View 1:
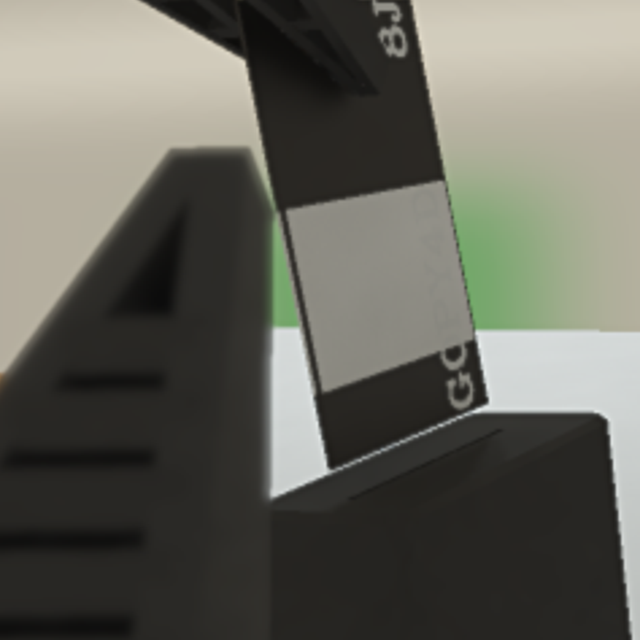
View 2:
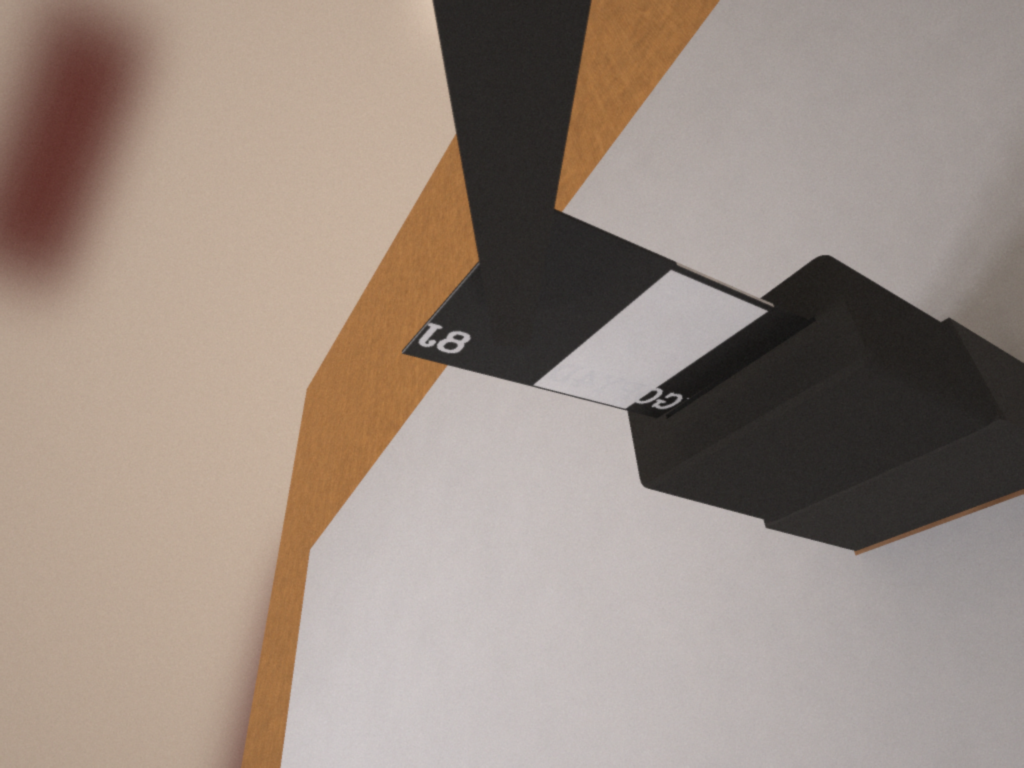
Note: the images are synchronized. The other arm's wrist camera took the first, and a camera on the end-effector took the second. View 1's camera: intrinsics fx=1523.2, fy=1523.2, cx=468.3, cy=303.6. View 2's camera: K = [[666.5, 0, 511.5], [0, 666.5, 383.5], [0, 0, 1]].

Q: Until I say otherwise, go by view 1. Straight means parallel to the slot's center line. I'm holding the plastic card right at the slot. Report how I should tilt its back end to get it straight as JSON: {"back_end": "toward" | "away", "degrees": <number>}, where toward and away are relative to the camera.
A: {"back_end": "toward", "degrees": 2}
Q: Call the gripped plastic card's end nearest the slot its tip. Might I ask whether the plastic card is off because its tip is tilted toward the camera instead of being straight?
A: Yes
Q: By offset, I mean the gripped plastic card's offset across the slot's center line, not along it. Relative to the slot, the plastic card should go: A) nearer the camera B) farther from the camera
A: A
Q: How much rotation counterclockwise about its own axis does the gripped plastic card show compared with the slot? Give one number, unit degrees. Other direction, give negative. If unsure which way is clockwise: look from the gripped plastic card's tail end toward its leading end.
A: -1
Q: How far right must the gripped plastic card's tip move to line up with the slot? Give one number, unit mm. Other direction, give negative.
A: 3
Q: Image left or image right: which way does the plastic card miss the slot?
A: Image left
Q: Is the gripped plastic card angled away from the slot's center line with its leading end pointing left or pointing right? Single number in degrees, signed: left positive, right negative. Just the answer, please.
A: -4
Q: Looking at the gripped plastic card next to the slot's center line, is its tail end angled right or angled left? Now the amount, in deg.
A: Left, 4 degrees
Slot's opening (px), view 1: (432, 461)
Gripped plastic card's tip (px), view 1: (414, 435)
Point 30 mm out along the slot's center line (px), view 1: (414, 309)
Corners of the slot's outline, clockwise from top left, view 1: (349, 497), (498, 429), (504, 429), (356, 498)
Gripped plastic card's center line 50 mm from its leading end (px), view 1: (365, 183)
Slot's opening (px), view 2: (733, 372)
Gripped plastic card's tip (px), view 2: (725, 373)
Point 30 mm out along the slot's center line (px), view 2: (656, 340)
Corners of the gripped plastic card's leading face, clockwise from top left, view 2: (660, 413), (803, 322), (804, 325), (660, 416)
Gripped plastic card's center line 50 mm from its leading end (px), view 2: (588, 328)
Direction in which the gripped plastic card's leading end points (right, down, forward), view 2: [0.82, 0.21, 0.53]
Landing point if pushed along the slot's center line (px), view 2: (738, 379)
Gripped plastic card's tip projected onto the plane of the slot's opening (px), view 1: (418, 462)
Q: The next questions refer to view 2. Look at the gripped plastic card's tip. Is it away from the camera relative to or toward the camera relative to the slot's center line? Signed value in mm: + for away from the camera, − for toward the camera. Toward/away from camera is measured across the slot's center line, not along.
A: -3
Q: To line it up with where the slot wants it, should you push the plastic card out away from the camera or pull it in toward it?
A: Push out
